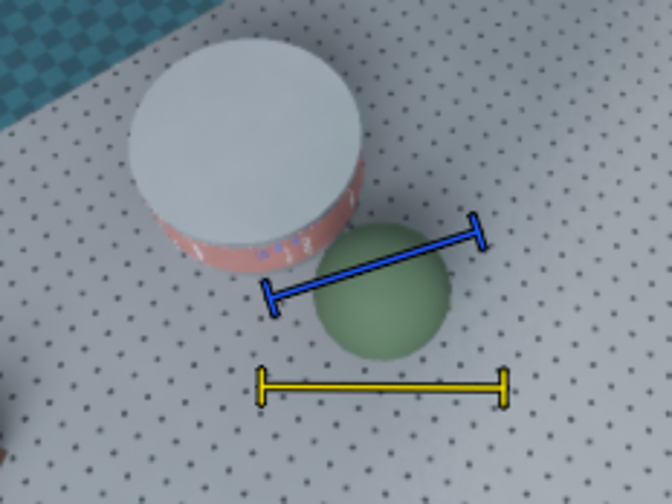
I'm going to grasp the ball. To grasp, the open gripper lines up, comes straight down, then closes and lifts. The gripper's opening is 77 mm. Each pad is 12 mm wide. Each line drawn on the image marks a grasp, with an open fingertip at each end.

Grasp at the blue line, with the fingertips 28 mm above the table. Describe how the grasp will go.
It's held firmly, and lifts cleanly.
